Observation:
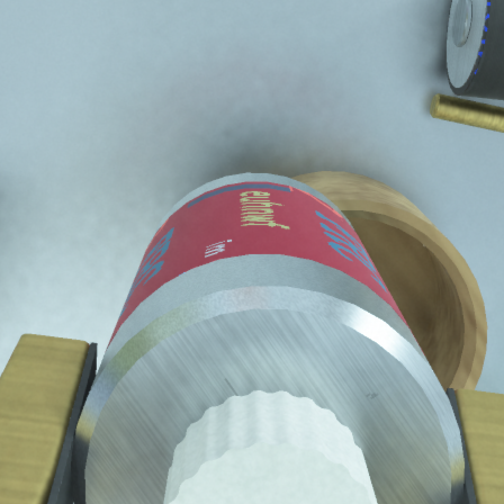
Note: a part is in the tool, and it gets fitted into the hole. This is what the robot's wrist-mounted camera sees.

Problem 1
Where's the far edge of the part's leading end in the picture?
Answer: [276, 378]

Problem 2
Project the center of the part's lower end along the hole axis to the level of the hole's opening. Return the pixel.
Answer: [254, 276]

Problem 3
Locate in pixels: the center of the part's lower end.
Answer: [254, 282]

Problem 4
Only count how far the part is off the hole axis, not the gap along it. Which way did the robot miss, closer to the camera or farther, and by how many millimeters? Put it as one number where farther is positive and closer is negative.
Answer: -17 mm

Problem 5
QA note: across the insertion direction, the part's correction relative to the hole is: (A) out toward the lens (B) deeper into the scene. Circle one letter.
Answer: B

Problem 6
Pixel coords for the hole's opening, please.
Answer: [347, 337]

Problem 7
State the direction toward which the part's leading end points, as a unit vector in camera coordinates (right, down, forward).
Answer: [0.01, -0.10, 0.99]

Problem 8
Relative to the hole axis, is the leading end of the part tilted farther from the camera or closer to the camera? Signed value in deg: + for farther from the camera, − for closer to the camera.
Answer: 0

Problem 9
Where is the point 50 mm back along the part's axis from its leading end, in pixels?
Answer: [261, 386]
